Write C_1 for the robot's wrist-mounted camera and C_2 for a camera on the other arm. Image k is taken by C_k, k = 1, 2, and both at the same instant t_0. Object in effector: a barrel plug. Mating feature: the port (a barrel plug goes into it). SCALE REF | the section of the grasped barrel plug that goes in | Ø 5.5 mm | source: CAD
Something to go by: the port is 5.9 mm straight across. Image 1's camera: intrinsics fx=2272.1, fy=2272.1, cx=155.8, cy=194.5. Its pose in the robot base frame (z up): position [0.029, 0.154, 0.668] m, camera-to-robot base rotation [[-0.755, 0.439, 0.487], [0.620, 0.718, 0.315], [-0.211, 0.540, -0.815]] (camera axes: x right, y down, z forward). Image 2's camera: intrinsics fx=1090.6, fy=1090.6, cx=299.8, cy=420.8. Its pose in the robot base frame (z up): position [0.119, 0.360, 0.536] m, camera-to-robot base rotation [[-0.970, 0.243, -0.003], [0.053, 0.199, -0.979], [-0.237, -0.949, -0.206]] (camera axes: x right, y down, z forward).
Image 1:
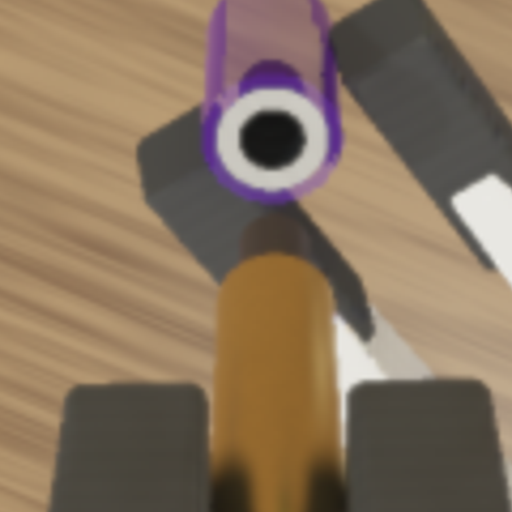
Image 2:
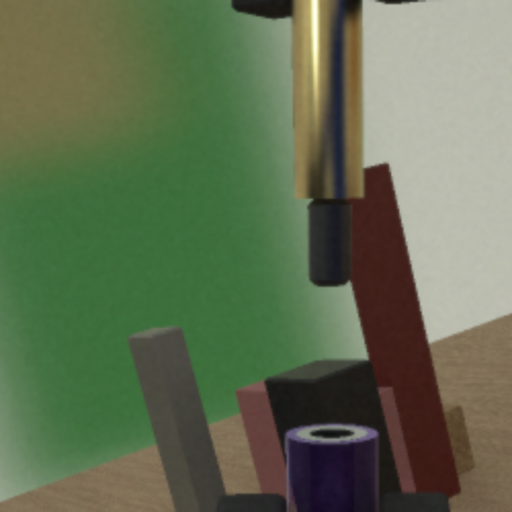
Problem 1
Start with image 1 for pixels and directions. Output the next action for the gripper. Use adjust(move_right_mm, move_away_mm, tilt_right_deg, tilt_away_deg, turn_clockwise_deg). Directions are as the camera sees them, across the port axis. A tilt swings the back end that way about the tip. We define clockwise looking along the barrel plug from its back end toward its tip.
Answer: adjust(0.0, 0.0, 0, 0, 0)
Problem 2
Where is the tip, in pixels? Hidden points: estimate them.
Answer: (274, 240)
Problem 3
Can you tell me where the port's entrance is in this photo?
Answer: (272, 139)
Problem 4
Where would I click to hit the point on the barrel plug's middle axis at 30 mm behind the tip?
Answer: (277, 442)
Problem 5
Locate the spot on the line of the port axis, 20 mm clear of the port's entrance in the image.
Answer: (274, 243)
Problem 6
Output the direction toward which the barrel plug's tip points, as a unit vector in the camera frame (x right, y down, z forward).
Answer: [0.04, -0.43, 0.90]
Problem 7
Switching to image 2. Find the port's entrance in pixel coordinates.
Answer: (331, 433)
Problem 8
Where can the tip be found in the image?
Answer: (330, 285)
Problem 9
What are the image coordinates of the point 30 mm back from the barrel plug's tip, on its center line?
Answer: (327, 41)
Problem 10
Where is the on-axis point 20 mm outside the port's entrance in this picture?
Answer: (330, 282)
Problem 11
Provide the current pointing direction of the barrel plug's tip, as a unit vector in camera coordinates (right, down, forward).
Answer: [0.02, 0.98, 0.20]
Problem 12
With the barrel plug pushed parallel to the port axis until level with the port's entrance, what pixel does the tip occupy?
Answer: (331, 433)
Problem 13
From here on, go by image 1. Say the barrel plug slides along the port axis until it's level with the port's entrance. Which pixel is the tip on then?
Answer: (272, 139)
